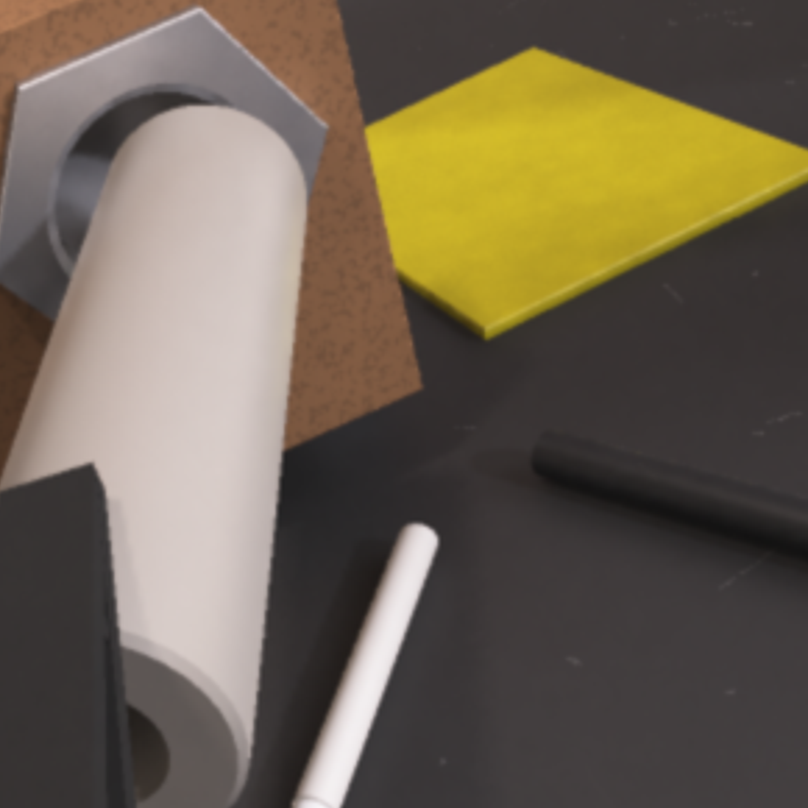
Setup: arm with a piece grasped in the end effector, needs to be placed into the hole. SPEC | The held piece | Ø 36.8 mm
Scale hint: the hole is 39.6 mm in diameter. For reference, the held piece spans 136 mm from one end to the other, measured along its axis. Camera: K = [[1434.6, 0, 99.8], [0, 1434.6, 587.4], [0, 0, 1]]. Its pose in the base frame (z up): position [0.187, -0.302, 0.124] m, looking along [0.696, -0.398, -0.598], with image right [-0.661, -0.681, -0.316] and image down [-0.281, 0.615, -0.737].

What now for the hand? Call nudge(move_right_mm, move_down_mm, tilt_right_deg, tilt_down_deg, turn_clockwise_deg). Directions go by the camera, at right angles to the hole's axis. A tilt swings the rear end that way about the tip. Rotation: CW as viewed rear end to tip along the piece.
nudge(-5.8, 2.1, 24, -7, 0)
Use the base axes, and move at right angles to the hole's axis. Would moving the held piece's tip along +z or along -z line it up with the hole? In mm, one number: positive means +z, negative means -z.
-0.1
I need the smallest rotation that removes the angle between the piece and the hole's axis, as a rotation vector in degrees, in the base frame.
[-1, -1, 25]
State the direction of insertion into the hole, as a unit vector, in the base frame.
[0.88, -0.47, 0.00]
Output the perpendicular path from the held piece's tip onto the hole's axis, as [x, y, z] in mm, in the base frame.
[2.9, 5.4, -0.1]
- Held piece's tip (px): (205, 204)
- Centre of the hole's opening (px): (160, 203)
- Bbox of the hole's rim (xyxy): [57, 94, 259, 303]
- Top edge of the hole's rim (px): (162, 94)
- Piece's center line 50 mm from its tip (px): (173, 347)
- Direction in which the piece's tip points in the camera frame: [0.15, -0.65, 0.75]
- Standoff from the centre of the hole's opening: 8.7 mm
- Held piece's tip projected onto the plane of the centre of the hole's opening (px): (190, 189)
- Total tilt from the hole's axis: 25 degrees
